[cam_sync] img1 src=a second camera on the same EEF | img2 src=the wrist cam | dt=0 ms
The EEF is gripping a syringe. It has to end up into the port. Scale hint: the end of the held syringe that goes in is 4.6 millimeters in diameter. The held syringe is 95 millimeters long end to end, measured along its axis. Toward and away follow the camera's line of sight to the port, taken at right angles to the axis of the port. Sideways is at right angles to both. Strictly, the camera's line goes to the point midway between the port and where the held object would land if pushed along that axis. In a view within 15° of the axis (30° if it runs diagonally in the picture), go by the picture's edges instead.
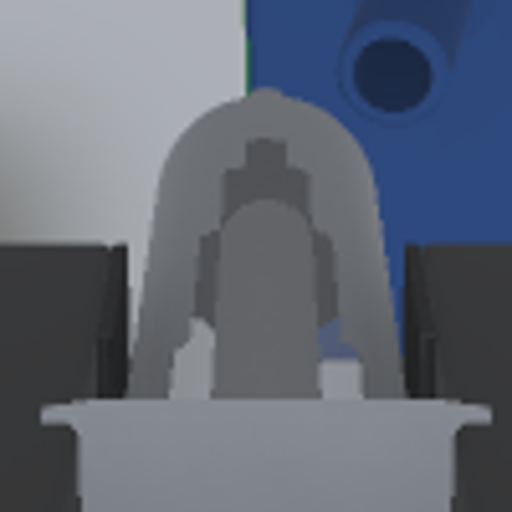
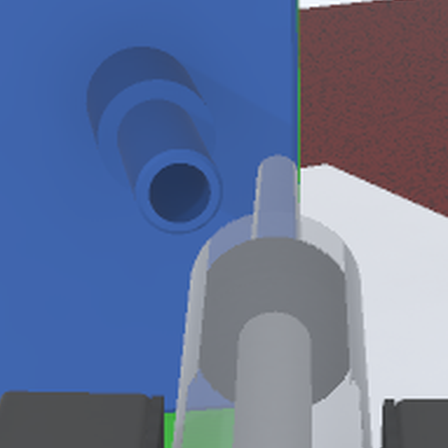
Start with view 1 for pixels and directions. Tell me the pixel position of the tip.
(266, 112)
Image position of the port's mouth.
(392, 75)
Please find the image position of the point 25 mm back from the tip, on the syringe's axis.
(266, 210)
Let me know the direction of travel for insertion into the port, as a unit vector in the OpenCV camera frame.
[0.17, -0.39, 0.91]
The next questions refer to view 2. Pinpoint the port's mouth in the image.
(179, 193)
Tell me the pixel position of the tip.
(277, 173)
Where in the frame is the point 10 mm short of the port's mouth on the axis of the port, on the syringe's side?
(192, 223)
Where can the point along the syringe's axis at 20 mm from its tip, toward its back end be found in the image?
(275, 272)
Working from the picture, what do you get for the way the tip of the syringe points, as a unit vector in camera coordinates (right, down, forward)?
[0.01, -0.52, 0.86]
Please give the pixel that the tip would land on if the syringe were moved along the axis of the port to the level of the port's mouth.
(272, 166)
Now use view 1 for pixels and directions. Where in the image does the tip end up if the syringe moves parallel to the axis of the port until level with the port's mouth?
(272, 98)
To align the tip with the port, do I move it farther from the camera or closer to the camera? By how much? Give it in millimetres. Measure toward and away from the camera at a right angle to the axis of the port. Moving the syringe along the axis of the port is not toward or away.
5.0 mm closer
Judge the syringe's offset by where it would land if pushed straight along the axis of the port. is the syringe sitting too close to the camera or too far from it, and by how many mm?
too far from the camera, 5.0 mm
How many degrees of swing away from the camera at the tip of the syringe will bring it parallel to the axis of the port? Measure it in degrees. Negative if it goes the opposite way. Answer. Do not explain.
-11
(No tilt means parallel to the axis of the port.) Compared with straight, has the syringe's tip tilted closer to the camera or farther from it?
Farther from the camera.
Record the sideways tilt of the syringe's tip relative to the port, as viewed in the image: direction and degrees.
Left, 6°
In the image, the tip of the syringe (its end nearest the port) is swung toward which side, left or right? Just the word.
left
